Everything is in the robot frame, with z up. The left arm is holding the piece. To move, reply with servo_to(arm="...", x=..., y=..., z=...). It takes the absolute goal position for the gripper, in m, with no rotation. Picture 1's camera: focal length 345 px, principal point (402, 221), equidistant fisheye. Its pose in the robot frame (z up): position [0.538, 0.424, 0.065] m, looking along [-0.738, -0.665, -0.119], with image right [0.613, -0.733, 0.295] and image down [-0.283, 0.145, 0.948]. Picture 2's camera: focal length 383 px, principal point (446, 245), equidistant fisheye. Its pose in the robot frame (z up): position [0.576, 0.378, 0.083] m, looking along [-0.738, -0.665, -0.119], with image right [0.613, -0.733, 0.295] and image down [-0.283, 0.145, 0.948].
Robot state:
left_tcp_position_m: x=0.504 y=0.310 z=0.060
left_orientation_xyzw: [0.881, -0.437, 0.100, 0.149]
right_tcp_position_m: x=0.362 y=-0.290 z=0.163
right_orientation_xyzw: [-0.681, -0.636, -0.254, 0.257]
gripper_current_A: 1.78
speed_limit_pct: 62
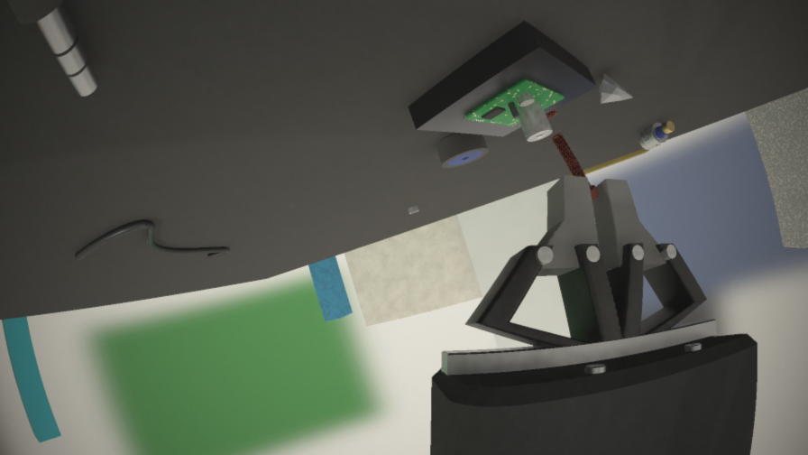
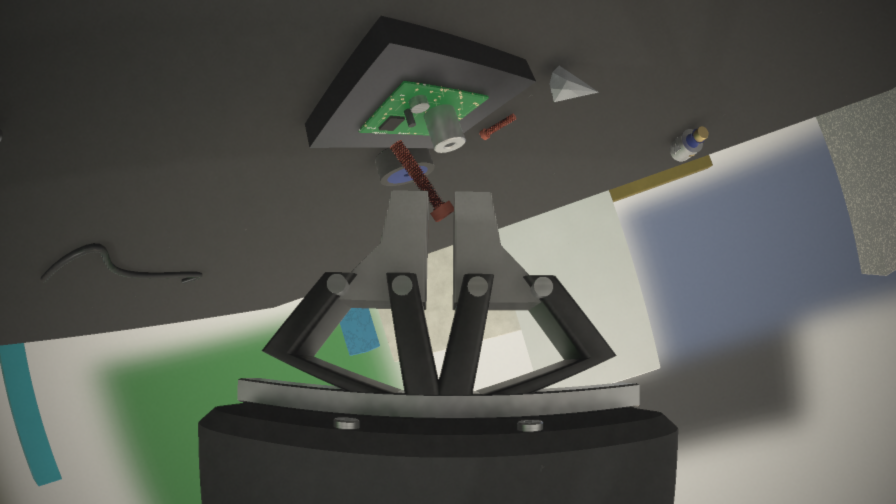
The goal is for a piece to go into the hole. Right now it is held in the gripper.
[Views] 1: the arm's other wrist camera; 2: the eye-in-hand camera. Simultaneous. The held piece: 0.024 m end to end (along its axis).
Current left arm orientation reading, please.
[0.881, -0.437, 0.100, 0.149]

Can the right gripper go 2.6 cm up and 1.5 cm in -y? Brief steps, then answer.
Now at x=0.362 y=-0.290 z=0.163
Move by x=0.000 y=-0.015 z=0.026
x: 0.362 + 0.000 = 0.362
y: -0.290 - 0.015 = -0.305
z: 0.163 + 0.026 = 0.189
Answer: servo_to(arm="right", x=0.362, y=-0.305, z=0.189)
